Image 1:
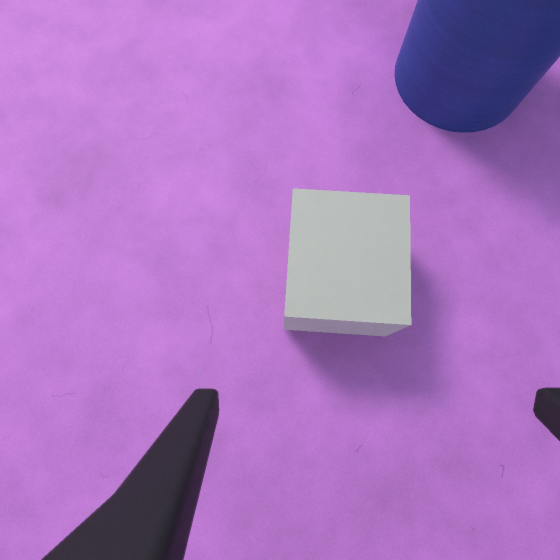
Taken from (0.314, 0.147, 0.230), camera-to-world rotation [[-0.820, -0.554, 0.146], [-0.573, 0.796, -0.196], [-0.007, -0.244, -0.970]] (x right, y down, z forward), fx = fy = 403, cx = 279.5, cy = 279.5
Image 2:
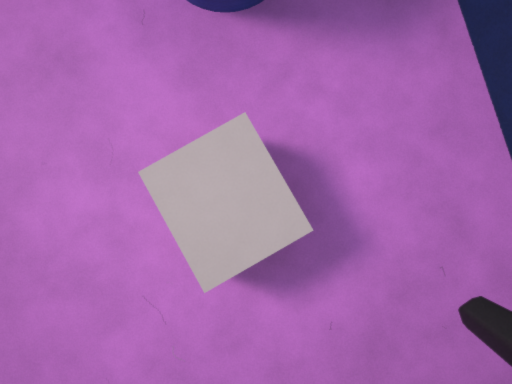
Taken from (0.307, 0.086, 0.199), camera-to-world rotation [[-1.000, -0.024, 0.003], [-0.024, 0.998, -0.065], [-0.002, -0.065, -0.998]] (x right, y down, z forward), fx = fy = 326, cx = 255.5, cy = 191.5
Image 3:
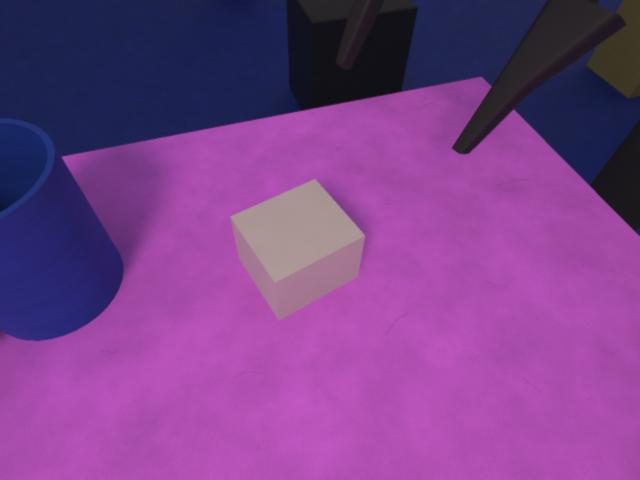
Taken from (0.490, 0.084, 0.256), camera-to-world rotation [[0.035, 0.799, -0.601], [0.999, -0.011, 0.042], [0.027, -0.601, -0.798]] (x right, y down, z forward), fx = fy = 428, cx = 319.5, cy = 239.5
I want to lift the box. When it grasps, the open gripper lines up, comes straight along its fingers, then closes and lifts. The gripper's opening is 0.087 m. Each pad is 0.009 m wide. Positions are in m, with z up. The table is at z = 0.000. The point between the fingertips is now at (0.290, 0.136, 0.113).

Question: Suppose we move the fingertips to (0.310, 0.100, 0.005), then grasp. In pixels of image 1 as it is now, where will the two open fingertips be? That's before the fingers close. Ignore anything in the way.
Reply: (258, 316) and (413, 315)

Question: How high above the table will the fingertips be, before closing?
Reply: 0.005 m

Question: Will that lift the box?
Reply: Yes.
